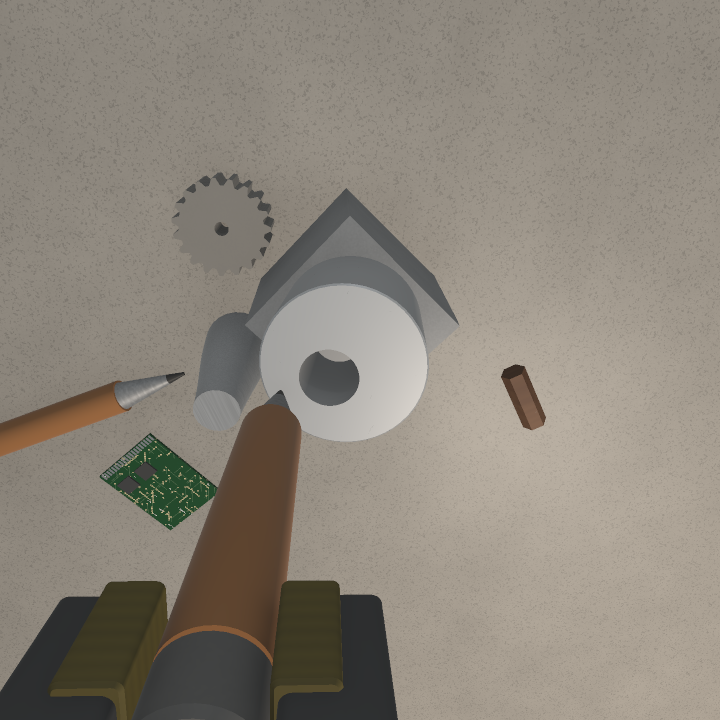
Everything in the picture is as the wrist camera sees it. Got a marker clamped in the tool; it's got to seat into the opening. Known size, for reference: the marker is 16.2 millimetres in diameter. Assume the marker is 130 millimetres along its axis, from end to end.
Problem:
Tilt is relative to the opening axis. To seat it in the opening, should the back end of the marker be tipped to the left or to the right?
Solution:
left
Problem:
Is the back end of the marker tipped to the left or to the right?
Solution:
right
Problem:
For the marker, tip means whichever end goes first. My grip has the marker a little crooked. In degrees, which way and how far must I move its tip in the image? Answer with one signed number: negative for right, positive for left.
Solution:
-4°
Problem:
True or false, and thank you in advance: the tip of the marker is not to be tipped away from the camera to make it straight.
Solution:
True
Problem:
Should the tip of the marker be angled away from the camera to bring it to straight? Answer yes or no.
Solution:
no
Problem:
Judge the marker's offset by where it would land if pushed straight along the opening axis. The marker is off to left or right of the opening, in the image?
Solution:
Left
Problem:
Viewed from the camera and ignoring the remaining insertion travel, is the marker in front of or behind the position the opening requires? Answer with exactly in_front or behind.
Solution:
behind
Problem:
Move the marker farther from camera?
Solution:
No
